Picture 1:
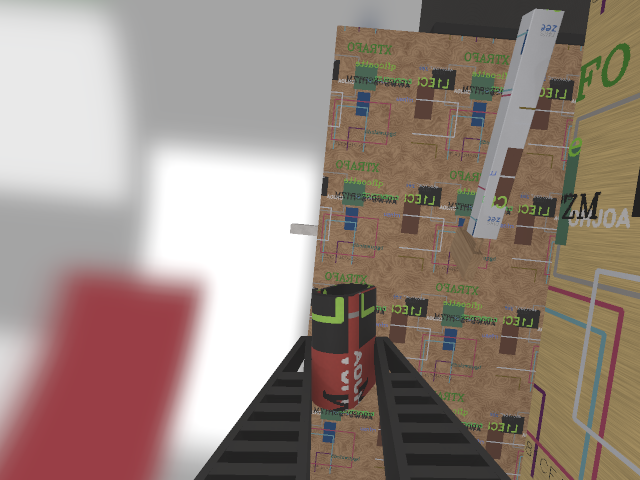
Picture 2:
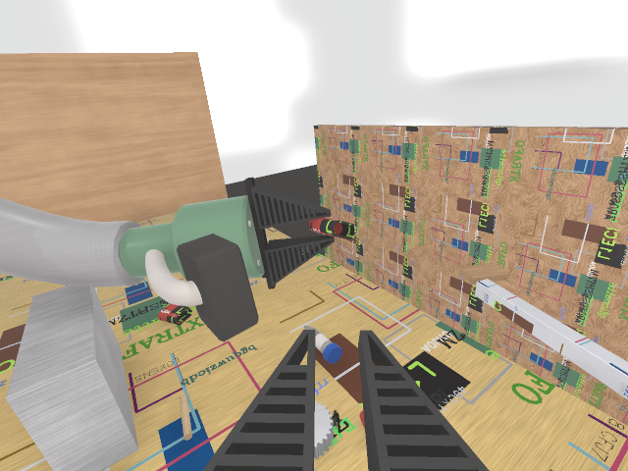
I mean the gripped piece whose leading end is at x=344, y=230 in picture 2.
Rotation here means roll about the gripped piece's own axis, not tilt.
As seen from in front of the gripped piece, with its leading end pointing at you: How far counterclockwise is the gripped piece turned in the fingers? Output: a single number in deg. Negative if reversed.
-27

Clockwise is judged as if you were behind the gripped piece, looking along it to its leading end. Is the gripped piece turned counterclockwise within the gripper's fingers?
yes

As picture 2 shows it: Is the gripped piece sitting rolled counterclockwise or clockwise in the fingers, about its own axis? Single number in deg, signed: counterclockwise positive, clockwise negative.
-27

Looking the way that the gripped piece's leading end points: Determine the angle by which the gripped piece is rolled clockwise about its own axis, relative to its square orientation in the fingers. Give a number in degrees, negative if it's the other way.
-27

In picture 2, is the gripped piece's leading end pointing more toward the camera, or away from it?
toward
